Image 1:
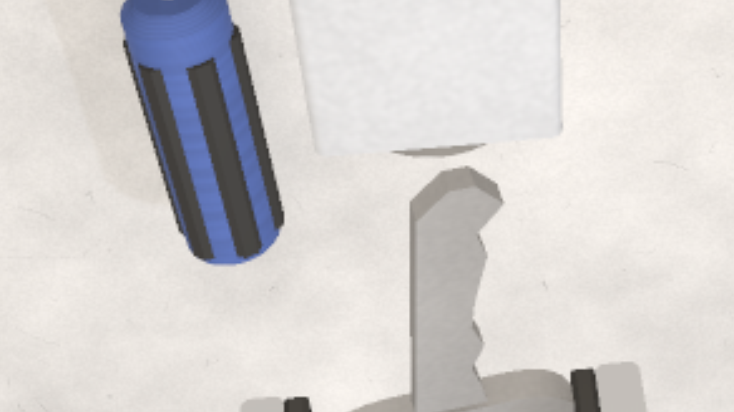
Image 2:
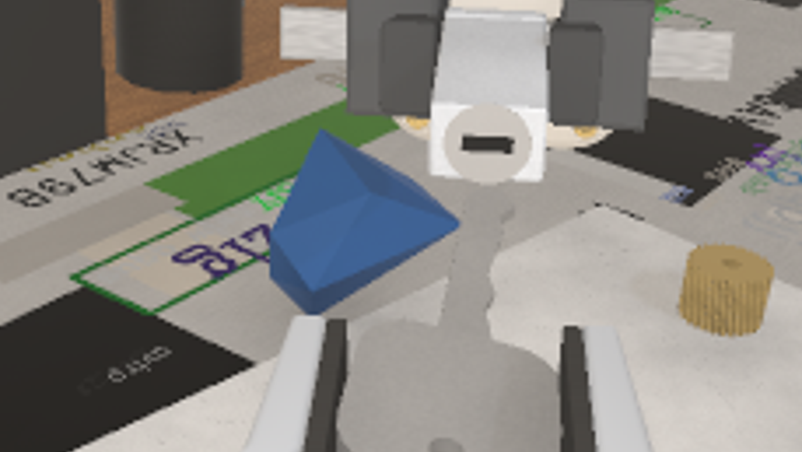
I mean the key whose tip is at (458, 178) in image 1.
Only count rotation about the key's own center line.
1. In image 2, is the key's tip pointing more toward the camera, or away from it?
away
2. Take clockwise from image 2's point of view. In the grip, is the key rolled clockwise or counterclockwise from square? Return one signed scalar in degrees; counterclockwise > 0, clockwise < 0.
-11.2
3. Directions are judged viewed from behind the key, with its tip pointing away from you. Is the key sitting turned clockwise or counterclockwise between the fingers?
clockwise
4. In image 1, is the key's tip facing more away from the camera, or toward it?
toward
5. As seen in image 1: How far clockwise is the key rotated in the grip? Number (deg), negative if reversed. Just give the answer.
-11.2
